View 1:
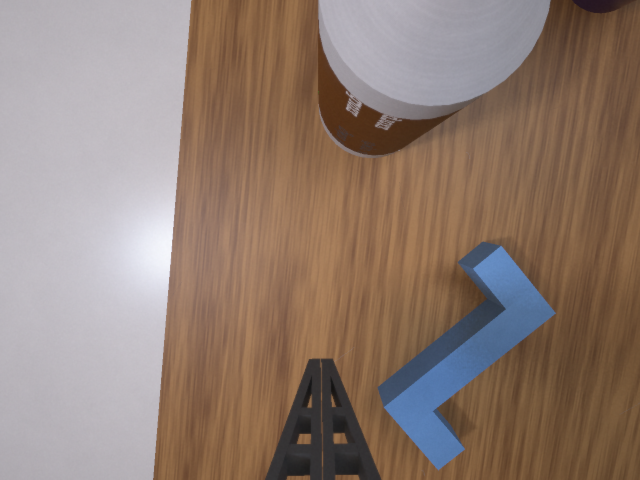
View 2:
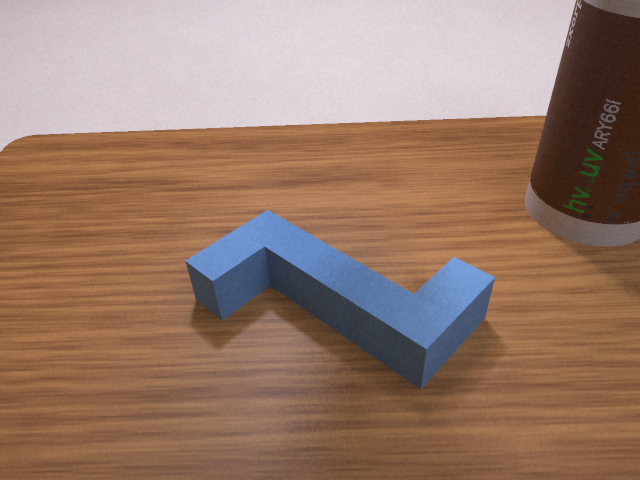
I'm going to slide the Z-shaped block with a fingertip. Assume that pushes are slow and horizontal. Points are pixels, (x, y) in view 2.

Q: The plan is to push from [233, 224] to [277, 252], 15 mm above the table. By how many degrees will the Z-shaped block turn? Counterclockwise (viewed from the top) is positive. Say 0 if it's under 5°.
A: 0
